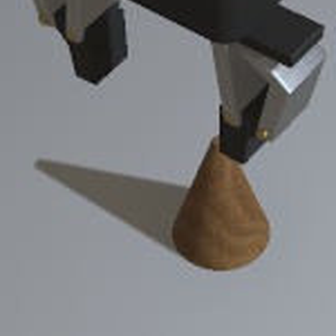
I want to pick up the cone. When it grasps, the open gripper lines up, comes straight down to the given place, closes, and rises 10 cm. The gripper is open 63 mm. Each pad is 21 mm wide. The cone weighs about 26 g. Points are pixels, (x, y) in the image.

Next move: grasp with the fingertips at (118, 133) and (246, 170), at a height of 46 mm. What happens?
It's held firmly, and lifts cleanly.
